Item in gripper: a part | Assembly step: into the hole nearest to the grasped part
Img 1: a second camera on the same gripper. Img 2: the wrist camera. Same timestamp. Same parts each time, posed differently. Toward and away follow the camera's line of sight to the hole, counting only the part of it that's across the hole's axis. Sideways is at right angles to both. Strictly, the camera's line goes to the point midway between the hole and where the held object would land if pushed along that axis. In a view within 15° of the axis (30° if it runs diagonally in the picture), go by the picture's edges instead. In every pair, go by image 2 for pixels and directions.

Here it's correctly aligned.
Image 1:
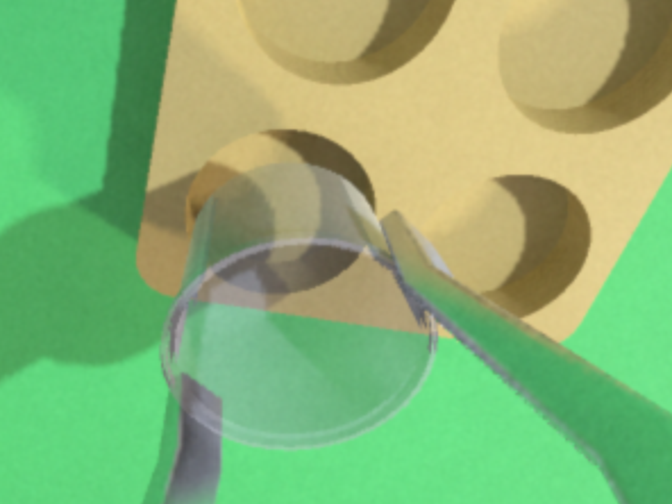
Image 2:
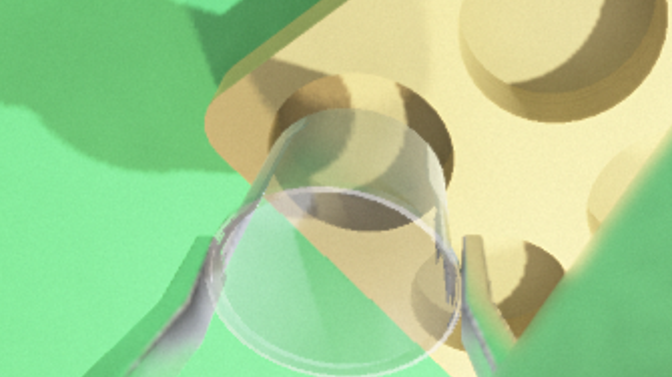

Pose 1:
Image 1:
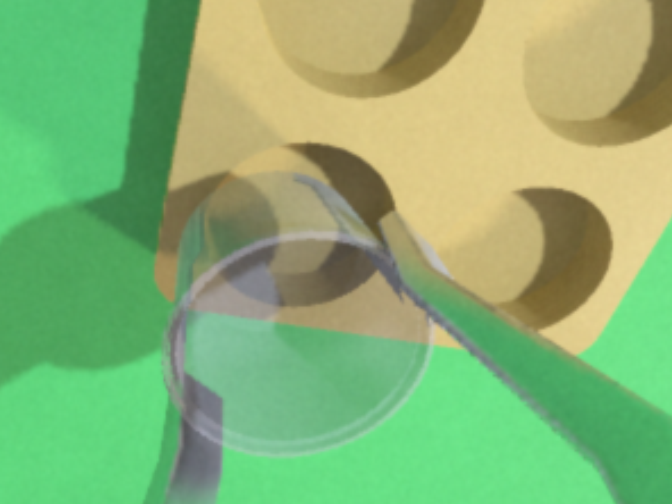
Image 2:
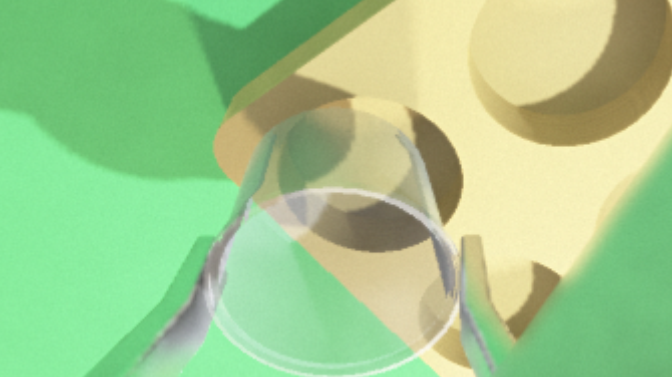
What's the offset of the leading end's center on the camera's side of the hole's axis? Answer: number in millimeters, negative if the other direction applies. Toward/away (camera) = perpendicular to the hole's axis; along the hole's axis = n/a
3

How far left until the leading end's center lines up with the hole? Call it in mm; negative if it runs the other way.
-7
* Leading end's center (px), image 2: [338, 186]
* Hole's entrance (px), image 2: [370, 180]
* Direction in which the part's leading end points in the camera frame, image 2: [-0.10, -0.64, 0.76]
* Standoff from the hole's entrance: 9 mm

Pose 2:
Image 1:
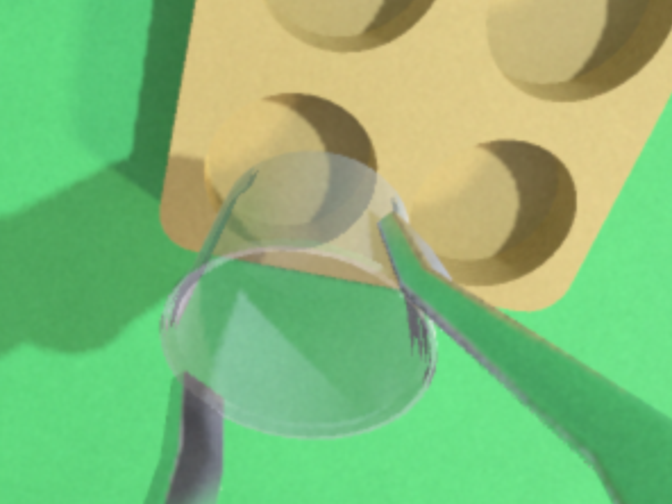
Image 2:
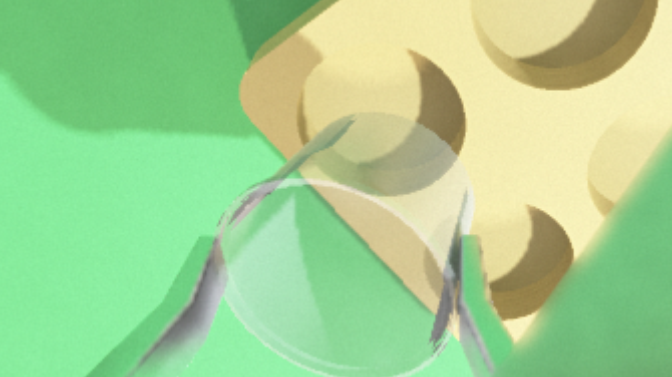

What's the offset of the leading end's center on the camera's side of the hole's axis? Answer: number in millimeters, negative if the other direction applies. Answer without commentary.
1

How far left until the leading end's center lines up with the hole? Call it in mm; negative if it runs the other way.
4
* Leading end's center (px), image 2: [387, 193]
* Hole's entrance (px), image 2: [381, 124]
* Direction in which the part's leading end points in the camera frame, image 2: [0.23, -0.59, 0.78]
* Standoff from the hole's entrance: 34 mm

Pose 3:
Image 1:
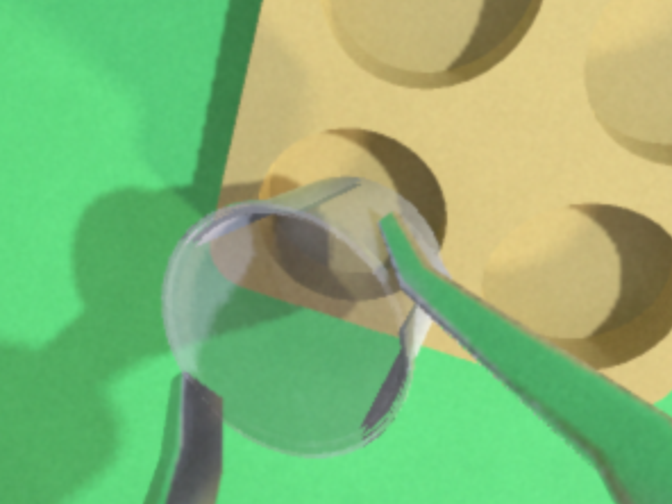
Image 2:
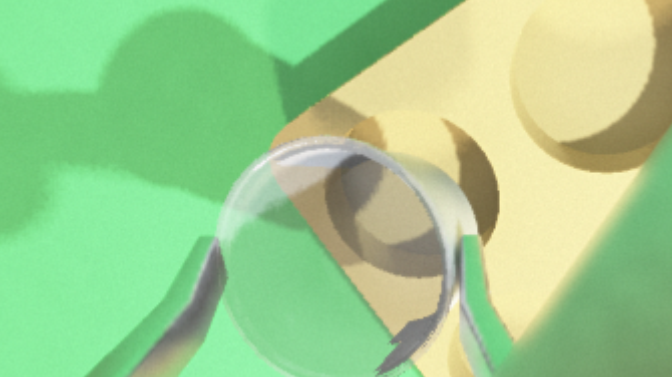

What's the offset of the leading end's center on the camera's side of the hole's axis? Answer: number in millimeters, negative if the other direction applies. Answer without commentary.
-4
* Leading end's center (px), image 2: [394, 240]
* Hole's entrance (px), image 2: [410, 198]
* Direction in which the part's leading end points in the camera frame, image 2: [0.28, -0.17, 0.94]
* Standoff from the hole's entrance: 16 mm

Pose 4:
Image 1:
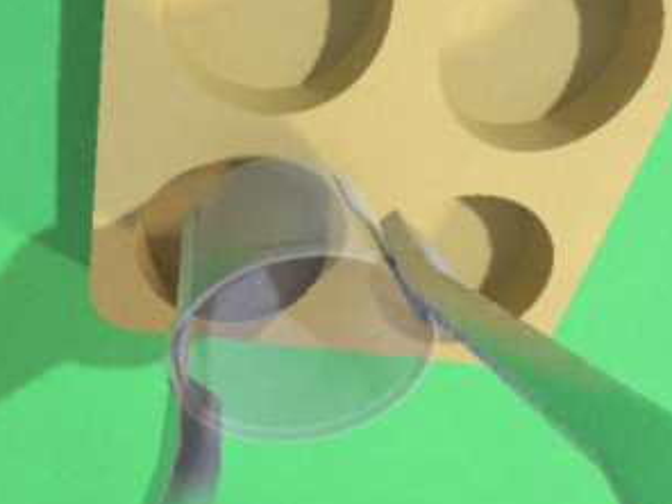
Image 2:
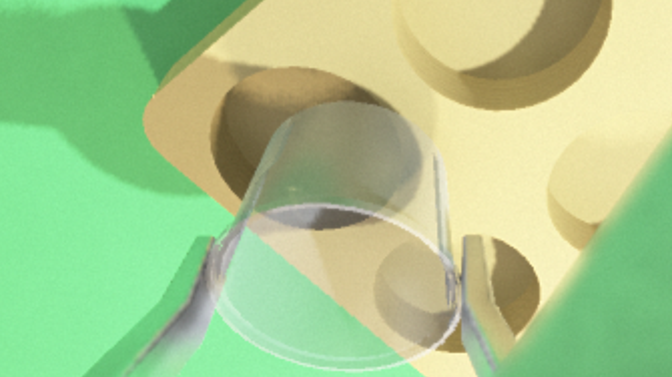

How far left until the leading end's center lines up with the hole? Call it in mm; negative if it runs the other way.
12
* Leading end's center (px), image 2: [356, 176]
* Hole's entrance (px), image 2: [307, 154]
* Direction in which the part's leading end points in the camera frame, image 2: [0.03, -0.73, 0.68]
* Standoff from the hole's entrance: 7 mm

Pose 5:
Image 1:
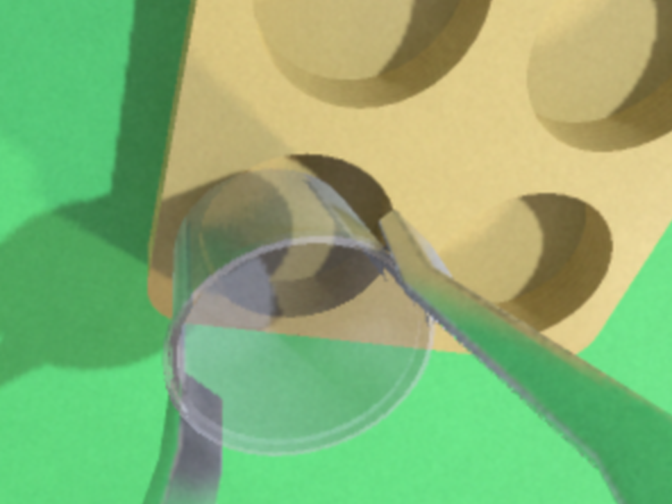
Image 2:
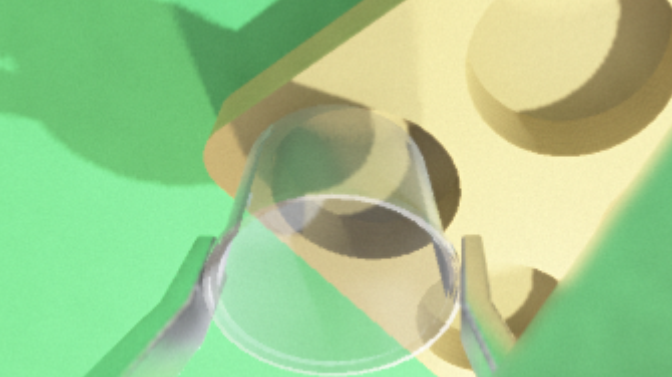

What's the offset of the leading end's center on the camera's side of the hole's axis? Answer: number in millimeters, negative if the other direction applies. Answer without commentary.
3

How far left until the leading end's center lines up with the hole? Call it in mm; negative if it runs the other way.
-7
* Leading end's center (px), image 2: [337, 182]
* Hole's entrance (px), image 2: [365, 190]
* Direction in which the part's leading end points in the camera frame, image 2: [-0.10, -0.68, 0.72]
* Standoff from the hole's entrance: 3 mm
